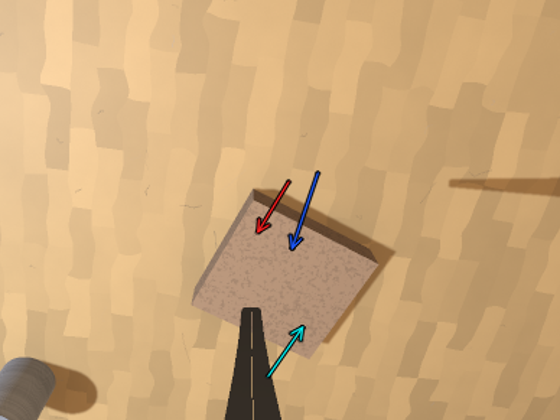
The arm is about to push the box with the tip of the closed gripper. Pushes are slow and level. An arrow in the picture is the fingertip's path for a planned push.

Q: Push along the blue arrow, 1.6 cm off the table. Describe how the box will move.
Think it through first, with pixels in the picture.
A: The push goes from (317, 172) to (292, 248).
In the picture, it goes mostly down.
The center of mass is at (282, 276).
The push's line passes through the center of mass.
Pushing down, through the center of mass, slides it with almost no turn.
Answer: It slides along with almost no turn.
